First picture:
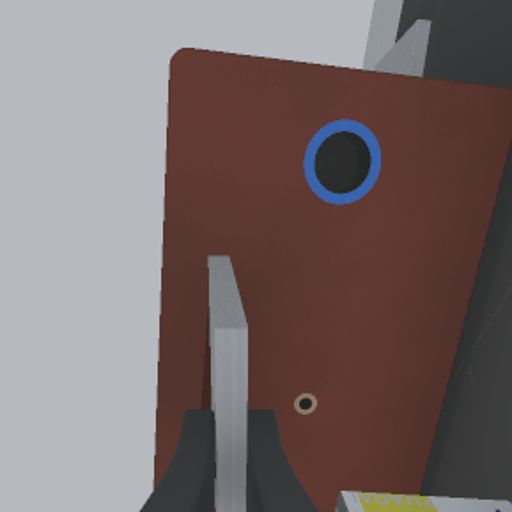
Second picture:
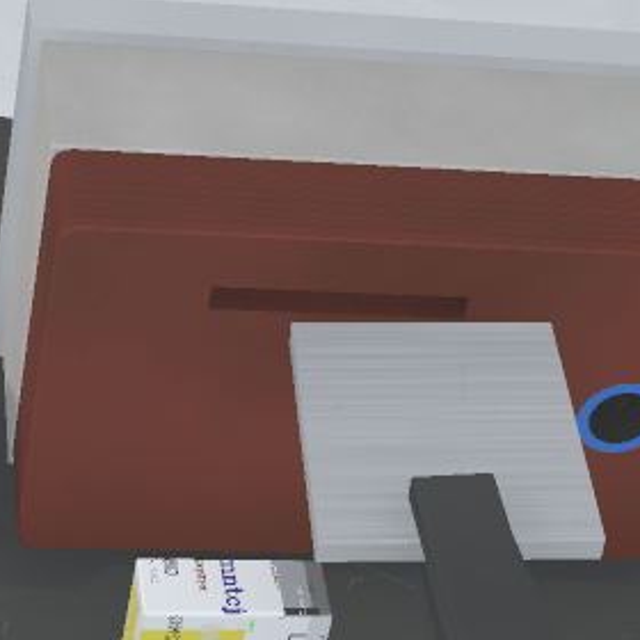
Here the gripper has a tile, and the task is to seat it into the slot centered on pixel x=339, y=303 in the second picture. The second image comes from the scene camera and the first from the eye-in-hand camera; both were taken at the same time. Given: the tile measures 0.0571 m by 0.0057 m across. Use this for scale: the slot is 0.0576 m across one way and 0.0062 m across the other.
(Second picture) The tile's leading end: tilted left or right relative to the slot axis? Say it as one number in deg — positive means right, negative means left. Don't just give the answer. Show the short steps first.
Leading end at (420,331)
30 mm back along its center line: (438,429)
If it were straight, that would be at (446,425)
The difference has a component of 8.3 px left
At about 4.82 px/mm, that's 8.3 / 4.82 = 1.7 mm
Its back end leans asin(1.7 / 30) = 3° that way, so its leading end points right
Final answer: +3
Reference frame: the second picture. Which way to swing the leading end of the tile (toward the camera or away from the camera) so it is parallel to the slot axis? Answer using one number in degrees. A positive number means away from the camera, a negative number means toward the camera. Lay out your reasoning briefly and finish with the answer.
If it were straight, the tile would be seen about 42° from end-on
It's seen about 43° from end-on
Its back end leans 43 - 42 = 1° away from the camera, so its leading end points toward the camera
Final answer: +1
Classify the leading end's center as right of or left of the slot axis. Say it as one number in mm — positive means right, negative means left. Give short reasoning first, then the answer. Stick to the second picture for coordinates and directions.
Leading end at (420,331), slot at (339,303)
Gap along the axis ≈ 6.8 mm
Pushed straight in, it lands at (414,311)
Its miss has a component of 70.9 px right
Scale that way ≈ 4.55 px/mm
Offset = 70.9 / 4.55 = 15.6 mm
Final answer: +15.6
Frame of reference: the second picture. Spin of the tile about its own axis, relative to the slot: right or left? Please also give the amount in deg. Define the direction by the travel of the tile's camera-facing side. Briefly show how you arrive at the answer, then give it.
Across its leading end, its midline runs from (290,331) to (548,331)
Matched to the slot, that would run from (291,322) to (546,340)
So it's rolled about 5° left
Final answer: 5° left
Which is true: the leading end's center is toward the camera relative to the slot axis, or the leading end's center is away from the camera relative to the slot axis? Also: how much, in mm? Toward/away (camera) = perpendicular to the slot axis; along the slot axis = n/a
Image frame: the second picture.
7.6 mm away
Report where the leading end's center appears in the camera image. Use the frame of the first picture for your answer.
(220,352)
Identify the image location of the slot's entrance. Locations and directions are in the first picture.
(211,396)
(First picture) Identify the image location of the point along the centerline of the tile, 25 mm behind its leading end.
(223,387)
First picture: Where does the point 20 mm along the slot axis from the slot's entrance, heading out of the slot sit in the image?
(210,423)
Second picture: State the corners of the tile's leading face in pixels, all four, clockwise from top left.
(291,321), (550,321), (547,340), (289,341)
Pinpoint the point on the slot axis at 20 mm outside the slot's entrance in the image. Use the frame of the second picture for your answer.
(353,363)
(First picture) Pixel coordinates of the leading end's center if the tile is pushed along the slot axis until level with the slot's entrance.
(220,346)
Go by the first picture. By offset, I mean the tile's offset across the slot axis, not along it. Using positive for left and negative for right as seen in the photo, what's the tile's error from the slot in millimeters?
-2.3 mm
